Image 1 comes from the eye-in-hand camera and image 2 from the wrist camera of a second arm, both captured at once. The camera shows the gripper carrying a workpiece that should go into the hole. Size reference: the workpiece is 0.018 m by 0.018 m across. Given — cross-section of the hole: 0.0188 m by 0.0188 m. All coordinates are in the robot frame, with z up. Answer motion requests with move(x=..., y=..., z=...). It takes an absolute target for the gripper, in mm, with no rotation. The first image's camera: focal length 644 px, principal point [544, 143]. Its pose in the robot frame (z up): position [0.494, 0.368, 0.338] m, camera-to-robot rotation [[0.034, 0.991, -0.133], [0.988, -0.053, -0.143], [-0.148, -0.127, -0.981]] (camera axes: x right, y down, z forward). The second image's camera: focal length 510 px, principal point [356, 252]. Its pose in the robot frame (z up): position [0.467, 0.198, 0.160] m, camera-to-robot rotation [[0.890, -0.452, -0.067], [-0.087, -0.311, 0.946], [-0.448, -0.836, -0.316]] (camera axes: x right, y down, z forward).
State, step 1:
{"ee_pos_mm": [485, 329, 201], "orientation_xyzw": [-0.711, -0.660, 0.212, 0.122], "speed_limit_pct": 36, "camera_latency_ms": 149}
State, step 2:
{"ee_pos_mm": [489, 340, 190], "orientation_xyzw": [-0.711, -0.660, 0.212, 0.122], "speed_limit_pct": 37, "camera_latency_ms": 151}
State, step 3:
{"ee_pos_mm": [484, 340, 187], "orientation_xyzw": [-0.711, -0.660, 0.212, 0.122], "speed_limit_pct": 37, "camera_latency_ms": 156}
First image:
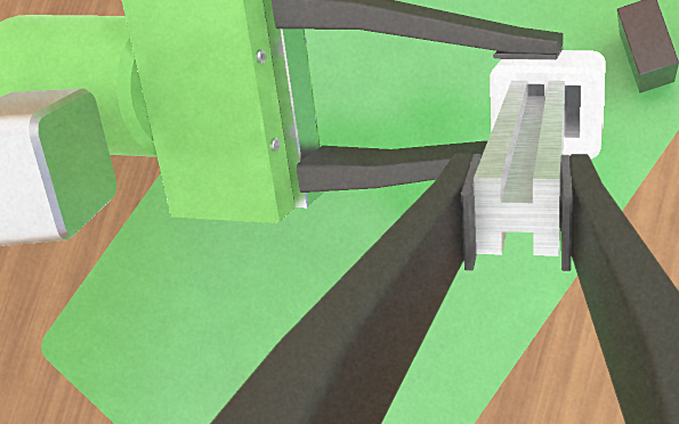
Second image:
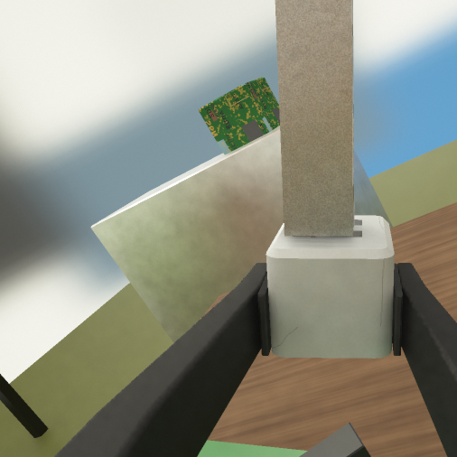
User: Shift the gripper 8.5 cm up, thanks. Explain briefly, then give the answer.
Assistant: Now at [484, 340, 187]
Move by [0, 0, 85]
x: 484 + 0 = 484
y: 340 + 0 = 340
z: 187 + 85 = 272
So: move(x=484, y=340, z=272)

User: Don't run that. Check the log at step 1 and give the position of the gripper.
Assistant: [485, 329, 201]

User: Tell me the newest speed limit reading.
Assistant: 37%
